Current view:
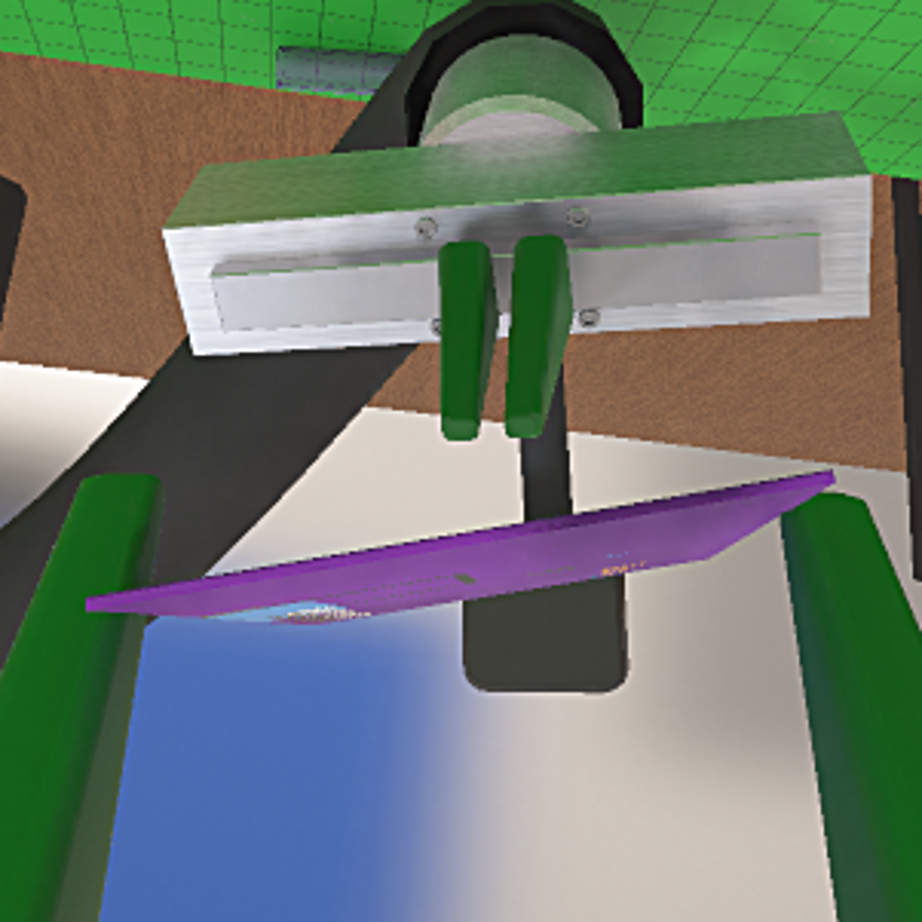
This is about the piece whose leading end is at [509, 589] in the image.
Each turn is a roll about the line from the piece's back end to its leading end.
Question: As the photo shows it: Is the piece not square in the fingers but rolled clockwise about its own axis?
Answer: no
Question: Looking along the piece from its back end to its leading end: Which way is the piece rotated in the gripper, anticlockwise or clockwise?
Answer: anticlockwise
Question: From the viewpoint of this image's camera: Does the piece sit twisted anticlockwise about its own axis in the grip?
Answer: yes
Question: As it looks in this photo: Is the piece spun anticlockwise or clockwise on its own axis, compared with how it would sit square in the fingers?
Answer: anticlockwise
